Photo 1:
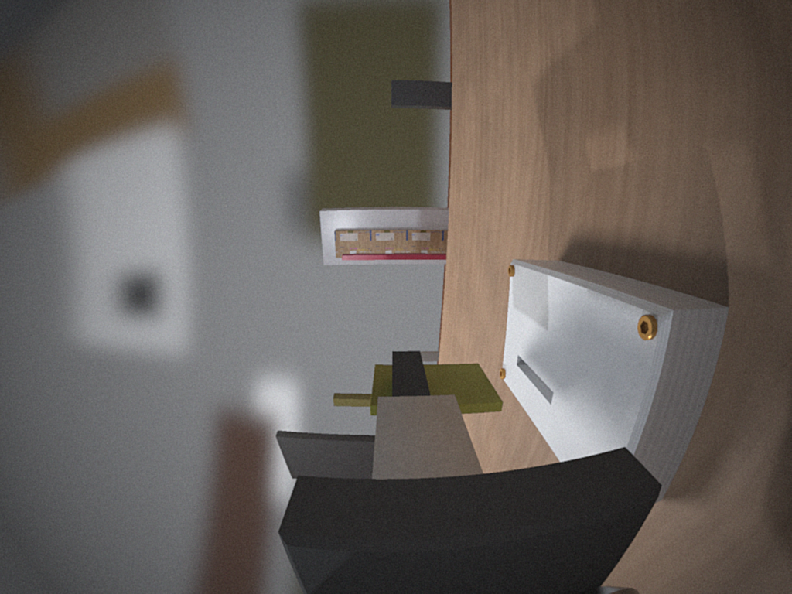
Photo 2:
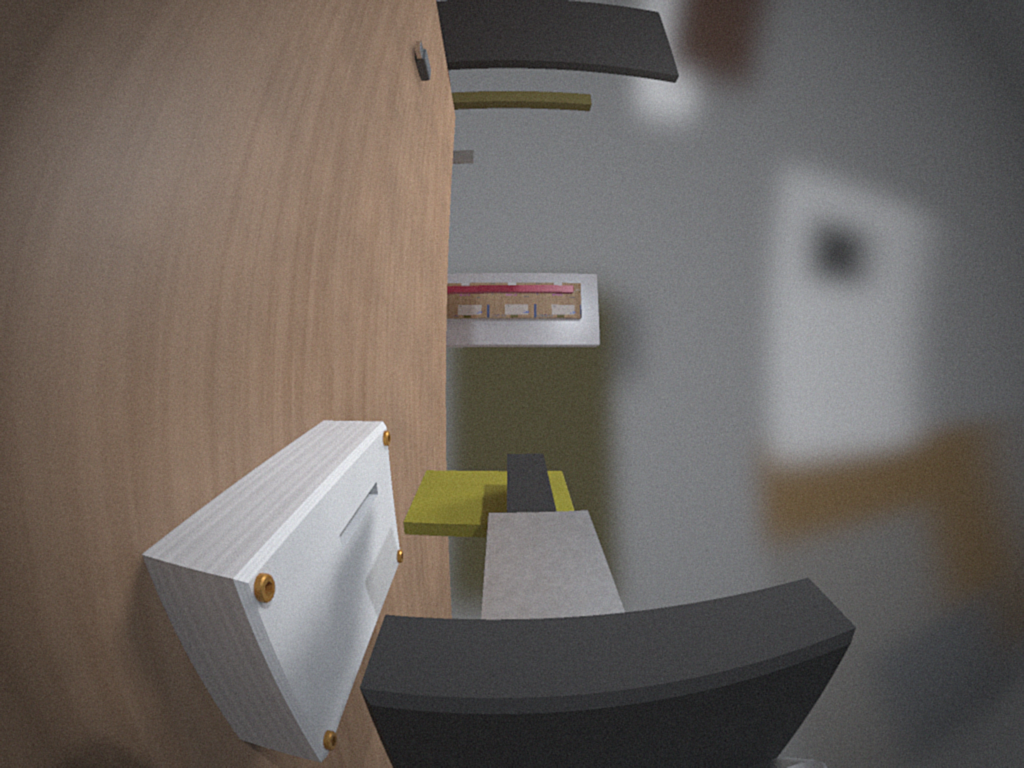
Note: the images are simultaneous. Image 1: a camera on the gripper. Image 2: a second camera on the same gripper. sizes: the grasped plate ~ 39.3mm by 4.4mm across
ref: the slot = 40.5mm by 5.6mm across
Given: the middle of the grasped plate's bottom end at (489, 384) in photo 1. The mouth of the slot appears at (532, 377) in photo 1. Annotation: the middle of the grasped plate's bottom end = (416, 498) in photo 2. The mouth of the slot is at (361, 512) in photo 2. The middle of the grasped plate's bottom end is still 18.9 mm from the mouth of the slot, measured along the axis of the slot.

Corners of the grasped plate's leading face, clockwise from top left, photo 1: (478, 363), (503, 401), (501, 411), (477, 371)
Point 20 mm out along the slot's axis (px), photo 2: (418, 515)
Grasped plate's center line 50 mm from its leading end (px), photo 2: (566, 499)
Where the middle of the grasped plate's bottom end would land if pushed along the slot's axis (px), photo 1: (528, 381)
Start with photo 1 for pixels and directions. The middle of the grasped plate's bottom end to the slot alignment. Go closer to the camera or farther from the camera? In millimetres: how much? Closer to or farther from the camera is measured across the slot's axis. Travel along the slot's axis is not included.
Closer, 5.5 mm
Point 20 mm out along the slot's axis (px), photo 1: (490, 380)
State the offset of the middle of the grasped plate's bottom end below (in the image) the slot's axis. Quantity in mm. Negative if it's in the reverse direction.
2.0
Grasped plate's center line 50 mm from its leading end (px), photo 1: (374, 387)
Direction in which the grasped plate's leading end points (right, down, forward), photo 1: [1.00, 0.00, 0.01]
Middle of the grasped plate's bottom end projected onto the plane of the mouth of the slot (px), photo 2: (363, 496)
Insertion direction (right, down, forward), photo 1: [1.00, -0.01, 0.01]
